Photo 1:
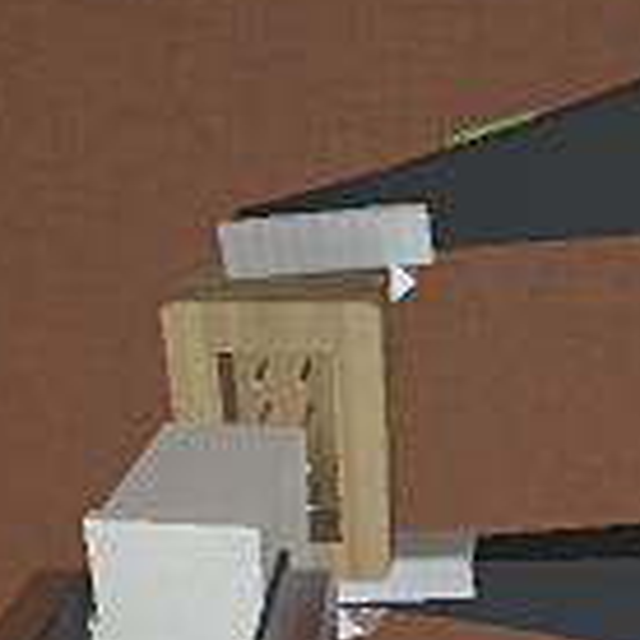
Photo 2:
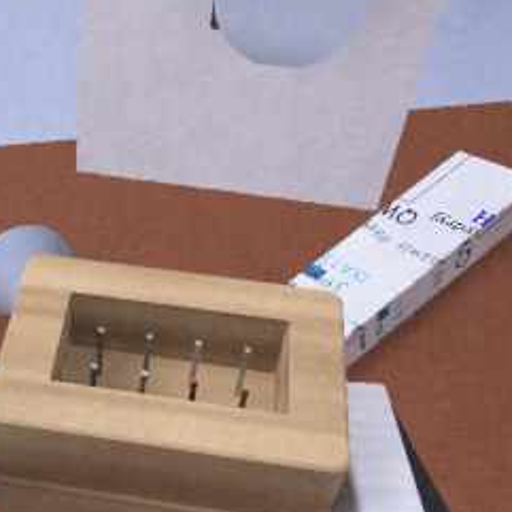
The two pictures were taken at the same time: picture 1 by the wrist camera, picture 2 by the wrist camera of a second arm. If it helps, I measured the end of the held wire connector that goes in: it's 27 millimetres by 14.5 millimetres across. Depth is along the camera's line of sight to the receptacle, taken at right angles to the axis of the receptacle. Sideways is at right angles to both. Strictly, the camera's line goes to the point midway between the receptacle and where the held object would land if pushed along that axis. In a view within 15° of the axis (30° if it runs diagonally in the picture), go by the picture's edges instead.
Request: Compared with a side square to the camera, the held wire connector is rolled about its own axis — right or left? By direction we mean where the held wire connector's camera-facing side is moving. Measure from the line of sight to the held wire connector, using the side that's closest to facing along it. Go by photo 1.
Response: Left
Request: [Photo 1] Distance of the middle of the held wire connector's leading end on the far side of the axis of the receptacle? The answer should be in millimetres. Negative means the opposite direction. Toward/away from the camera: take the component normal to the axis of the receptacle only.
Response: -2.0
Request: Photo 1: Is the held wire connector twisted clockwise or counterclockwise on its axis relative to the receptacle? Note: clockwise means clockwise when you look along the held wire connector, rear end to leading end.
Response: Clockwise
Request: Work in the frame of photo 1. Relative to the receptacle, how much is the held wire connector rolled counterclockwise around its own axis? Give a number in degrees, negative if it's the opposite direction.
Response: -2
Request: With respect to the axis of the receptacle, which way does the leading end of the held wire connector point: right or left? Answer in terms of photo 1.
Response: Right
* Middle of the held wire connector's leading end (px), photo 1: (244, 537)
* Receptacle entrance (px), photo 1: (282, 451)
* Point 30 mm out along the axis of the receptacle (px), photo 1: (246, 557)
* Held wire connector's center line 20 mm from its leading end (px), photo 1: (200, 633)
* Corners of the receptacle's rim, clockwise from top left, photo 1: (216, 353), (331, 353), (342, 542), (237, 542)
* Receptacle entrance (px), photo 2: (173, 349)
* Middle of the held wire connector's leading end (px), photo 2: (227, 149)
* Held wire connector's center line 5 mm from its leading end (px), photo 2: (235, 103)
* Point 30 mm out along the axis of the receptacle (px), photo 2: (205, 143)
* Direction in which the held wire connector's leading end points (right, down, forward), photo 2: [-0.01, 0.72, 0.69]
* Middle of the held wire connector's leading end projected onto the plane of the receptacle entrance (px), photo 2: (191, 352)
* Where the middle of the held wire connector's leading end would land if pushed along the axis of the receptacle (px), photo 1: (280, 436)
